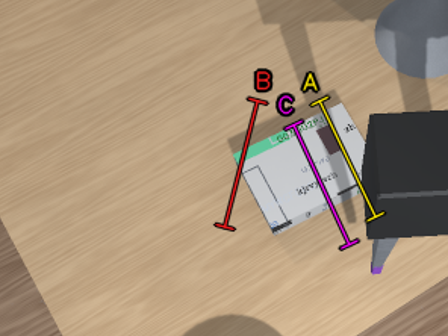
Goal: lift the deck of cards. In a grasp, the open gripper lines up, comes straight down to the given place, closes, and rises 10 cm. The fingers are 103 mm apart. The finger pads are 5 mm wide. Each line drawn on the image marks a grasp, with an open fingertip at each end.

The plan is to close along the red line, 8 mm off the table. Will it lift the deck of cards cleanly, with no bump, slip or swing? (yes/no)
no
